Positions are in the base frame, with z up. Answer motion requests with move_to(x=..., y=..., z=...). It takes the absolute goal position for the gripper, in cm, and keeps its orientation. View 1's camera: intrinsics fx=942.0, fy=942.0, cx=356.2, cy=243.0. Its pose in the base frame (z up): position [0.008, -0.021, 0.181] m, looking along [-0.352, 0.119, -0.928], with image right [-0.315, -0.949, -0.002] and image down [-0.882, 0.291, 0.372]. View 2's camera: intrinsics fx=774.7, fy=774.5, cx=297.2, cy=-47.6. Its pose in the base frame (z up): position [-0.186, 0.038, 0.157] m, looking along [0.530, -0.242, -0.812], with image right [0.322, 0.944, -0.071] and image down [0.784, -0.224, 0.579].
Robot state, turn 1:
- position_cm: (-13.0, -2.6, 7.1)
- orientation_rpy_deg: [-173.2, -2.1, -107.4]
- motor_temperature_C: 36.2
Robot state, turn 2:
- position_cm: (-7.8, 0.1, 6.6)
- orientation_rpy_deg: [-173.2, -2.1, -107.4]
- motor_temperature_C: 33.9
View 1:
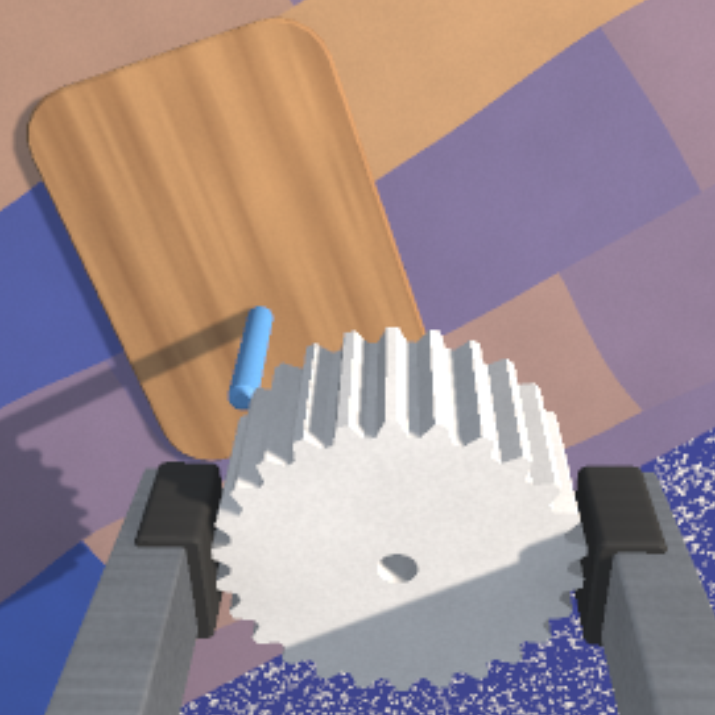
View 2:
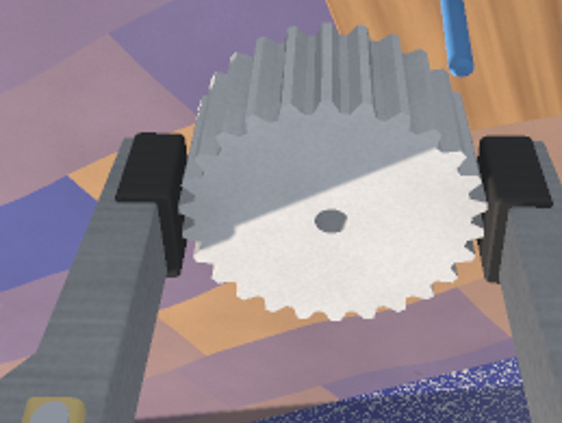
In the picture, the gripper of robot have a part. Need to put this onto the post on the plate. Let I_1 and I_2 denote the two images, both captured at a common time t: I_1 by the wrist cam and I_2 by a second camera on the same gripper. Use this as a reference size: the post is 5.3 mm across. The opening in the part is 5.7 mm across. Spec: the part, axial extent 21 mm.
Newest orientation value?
[-173.2, -2.1, -107.4]
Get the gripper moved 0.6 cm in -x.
move_to(x=-8.4, y=0.1, z=6.6)
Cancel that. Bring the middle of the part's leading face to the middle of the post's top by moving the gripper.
move_to(x=-7.0, y=2.6, z=4.7)
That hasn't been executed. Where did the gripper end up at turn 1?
(-13.0, -2.6, 7.1)
